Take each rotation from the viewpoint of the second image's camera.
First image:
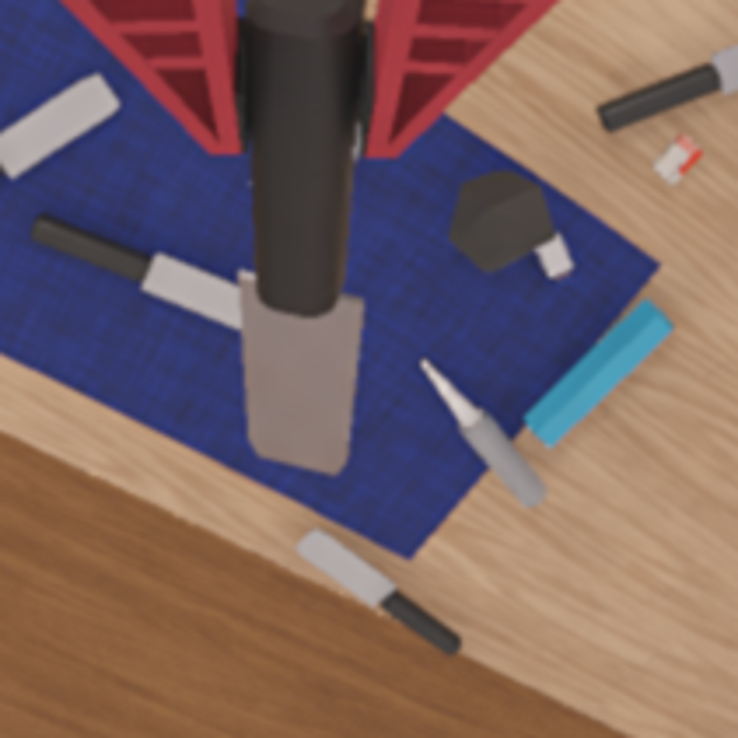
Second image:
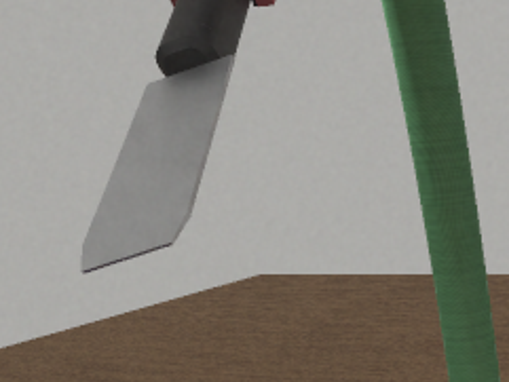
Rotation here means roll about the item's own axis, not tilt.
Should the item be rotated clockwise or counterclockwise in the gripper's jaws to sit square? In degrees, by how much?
Clockwise, 14°
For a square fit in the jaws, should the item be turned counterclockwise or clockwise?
Clockwise
